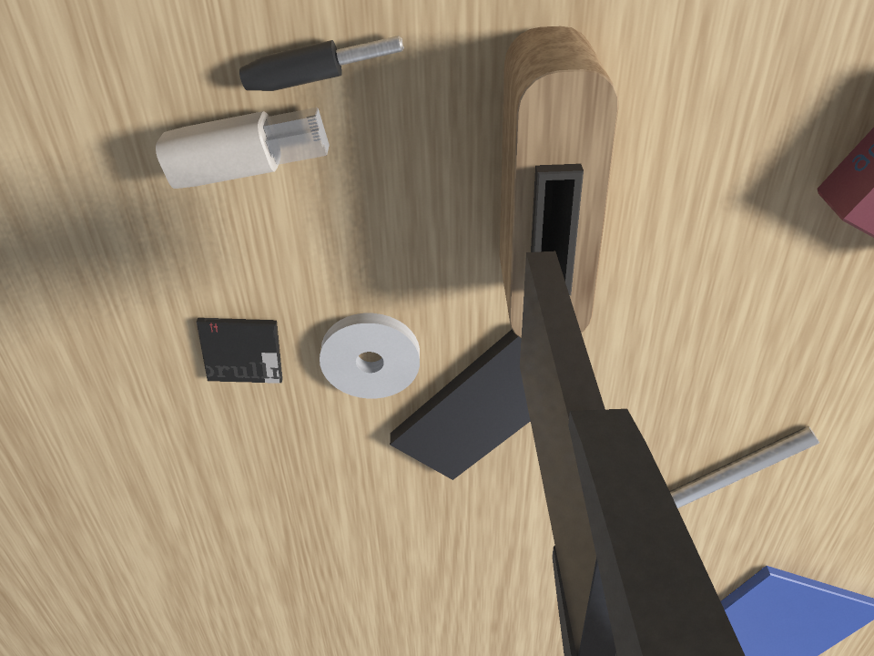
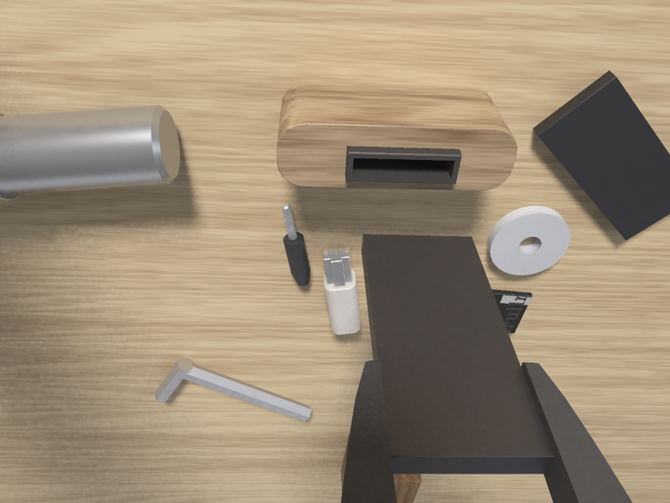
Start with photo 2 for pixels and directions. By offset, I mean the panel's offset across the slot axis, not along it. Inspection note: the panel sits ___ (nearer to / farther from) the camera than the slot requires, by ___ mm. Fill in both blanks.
Farther from, 8.6 mm

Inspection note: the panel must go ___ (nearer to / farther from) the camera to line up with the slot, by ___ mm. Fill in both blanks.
Nearer to, 8.6 mm
